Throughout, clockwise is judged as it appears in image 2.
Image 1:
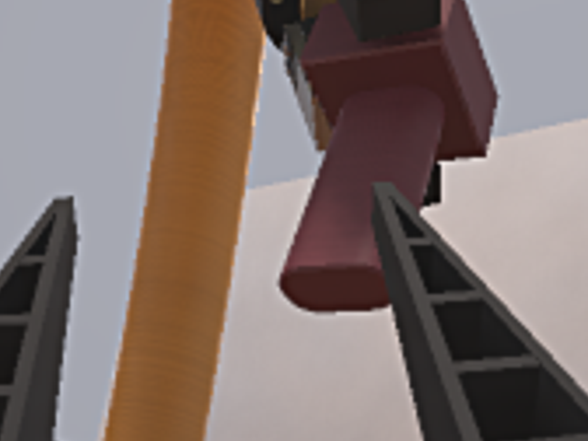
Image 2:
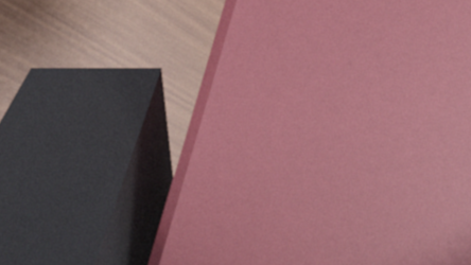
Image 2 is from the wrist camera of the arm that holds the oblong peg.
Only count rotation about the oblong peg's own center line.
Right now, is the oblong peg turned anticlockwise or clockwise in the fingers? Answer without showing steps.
Clockwise
